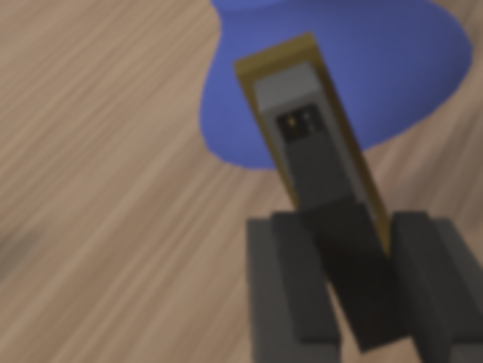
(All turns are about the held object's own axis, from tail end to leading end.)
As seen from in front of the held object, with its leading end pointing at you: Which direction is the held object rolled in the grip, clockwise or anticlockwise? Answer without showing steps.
clockwise

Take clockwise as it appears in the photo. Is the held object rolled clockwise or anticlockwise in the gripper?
anticlockwise

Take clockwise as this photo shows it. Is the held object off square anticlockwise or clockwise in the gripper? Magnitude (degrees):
anticlockwise, 22.8 deg

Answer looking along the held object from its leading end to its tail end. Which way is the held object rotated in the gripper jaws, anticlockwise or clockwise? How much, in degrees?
clockwise, 22.8 deg
